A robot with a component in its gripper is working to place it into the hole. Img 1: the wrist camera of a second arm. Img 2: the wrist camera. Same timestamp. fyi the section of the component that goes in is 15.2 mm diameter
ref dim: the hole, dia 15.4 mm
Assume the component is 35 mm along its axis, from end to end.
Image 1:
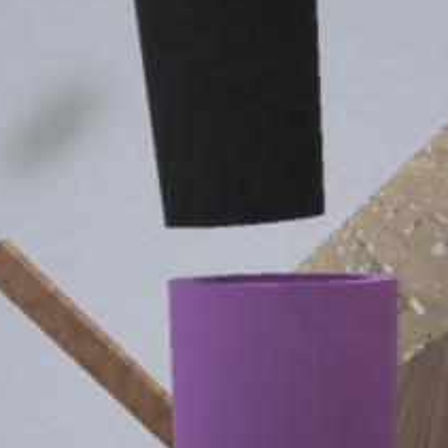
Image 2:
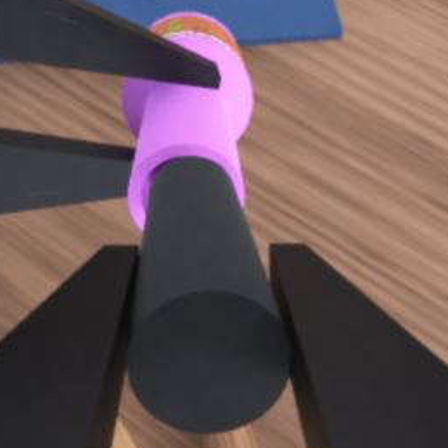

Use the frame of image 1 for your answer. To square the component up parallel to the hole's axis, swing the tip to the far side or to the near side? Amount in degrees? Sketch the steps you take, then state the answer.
Tip at (245, 220)
10 mm back along its center line: (235, 102)
If it were straight, that would be at (243, 101)
The difference has a component of 0.8 px to the far side
At about 2.47 px/mm, that's 0.8 / 2.47 = 0.3 mm
Its tail end leans asin(0.3 / 10) = 2° that way, so its tip points to the near side
Answer: 2° to the far side

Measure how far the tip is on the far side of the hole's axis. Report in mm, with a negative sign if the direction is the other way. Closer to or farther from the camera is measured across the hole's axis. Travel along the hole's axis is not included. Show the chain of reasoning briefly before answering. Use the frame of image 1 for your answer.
Image 1: tip at (245, 220), hole at (282, 277)
Image 2: tip at (192, 196), hole at (185, 197)
Let g be the gap along the axis, d the offset away from image 1's camera, and s the offset to the right in image 1
s ≈ -3.2 mm
In image 1 it looks 5.0 mm out along the axis: 1.0 g + 0.05 d = 5.0
In image 2 it looks 1.0 mm across the axis (right is positive): 0.99 d - 0.13 s = 1.0
Solving: g = 5.0 mm, d = 0.6 mm
Answer: +0.6

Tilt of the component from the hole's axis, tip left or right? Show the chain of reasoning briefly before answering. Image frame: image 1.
Tip at (245, 220)
10 mm back along its center line: (235, 102)
If it were straight, that would be at (243, 101)
The difference has a component of 8.0 px left
At about 11.75 px/mm, that's 8.0 / 11.75 = 0.7 mm
Its tail end leans asin(0.7 / 10) = 4° that way, so its tip points right
Answer: Right
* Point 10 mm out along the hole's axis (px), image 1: (281, 160)
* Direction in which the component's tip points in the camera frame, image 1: [0.08, 0.99, 0.10]
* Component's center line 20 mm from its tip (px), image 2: (199, 271)
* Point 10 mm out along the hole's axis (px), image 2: (185, 231)
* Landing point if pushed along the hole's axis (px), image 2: (191, 181)
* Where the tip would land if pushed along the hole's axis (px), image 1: (246, 278)

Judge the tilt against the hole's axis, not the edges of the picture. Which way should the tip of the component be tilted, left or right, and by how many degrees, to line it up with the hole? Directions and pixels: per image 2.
Right, 2 degrees

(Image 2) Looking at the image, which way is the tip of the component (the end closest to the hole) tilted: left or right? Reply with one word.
left

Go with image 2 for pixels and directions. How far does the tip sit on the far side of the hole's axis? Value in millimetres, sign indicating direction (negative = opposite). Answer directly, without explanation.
-3.0
